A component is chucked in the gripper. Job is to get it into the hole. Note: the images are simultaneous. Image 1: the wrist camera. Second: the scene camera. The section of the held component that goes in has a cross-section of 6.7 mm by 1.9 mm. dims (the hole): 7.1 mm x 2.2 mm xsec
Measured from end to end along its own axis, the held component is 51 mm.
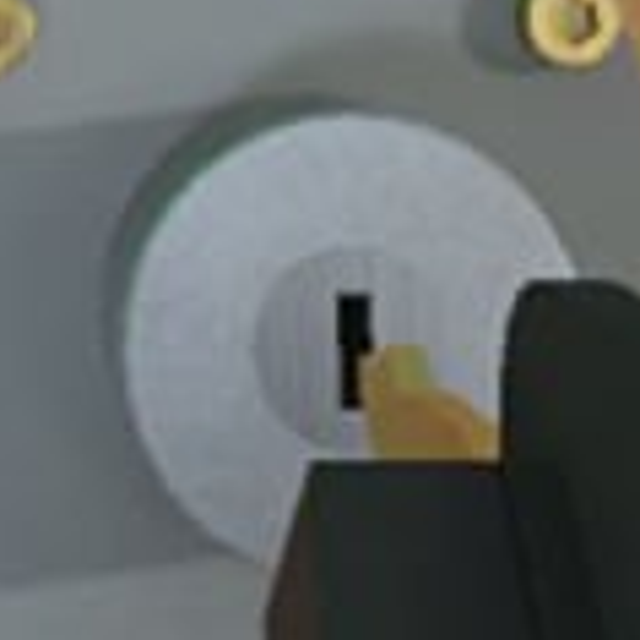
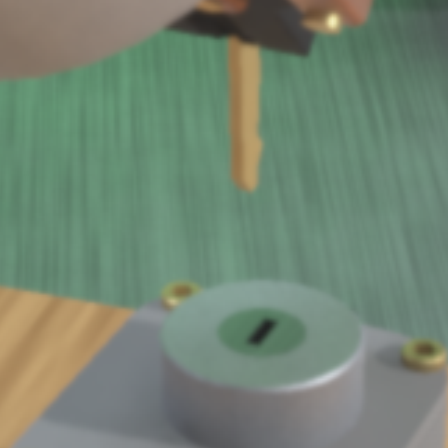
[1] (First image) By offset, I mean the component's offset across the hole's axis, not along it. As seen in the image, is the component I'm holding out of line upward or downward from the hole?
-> upward

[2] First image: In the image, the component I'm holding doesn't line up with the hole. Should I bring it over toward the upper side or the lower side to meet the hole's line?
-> lower

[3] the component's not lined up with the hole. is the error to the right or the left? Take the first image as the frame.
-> to the left

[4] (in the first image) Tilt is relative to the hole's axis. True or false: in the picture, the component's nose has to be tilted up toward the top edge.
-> False
